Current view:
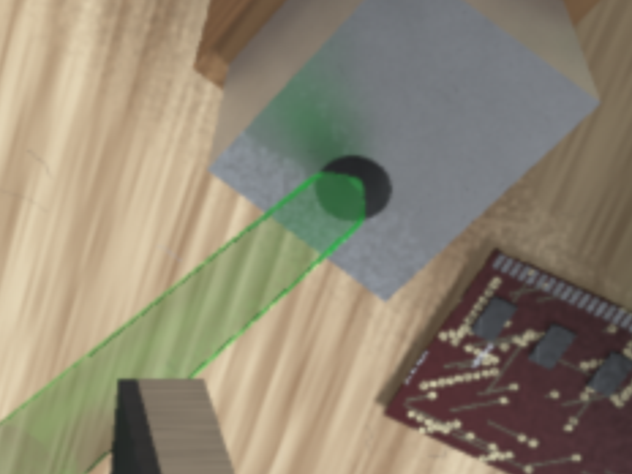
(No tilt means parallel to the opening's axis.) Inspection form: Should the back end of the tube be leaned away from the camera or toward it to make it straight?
The back end should be leaned 5.6° away from the camera.

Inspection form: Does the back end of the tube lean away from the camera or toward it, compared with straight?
The back end leans 5.6° toward the camera.

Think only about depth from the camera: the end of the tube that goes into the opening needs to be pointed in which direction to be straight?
Toward the camera

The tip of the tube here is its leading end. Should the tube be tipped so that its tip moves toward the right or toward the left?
Its tip should move toward the left.

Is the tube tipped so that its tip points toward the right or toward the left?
Its tip points toward the right.

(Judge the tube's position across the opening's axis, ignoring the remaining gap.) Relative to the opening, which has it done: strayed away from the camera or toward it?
toward

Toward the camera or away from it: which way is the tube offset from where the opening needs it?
Toward
